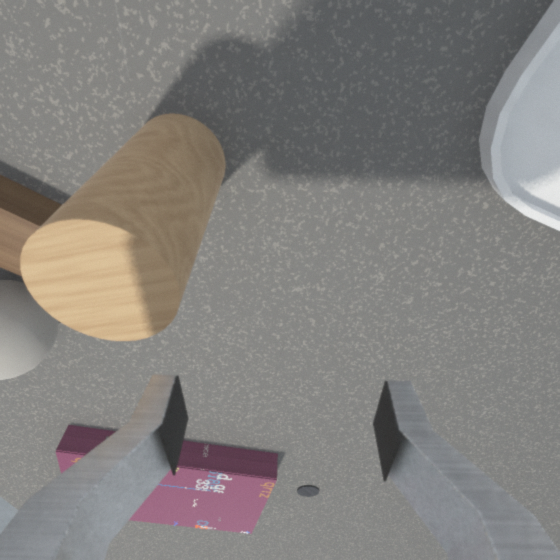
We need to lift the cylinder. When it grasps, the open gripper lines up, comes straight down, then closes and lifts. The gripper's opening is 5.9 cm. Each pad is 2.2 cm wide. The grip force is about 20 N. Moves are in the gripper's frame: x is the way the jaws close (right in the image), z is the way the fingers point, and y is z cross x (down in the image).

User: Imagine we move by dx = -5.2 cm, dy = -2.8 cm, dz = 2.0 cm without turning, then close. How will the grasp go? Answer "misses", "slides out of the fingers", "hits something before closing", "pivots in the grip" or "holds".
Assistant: holds

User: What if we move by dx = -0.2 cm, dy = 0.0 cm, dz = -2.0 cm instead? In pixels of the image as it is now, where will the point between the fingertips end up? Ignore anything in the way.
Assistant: [272, 463]

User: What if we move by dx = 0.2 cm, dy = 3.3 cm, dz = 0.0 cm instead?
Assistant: [285, 456]
